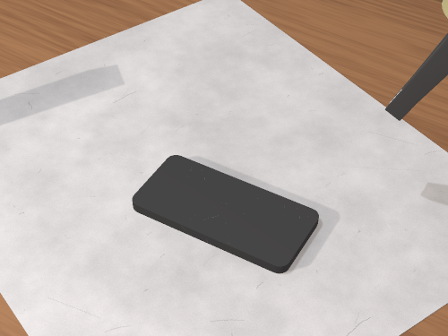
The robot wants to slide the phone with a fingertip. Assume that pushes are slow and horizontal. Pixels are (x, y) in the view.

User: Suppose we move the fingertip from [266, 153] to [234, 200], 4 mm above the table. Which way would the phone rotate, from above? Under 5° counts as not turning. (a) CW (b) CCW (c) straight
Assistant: c
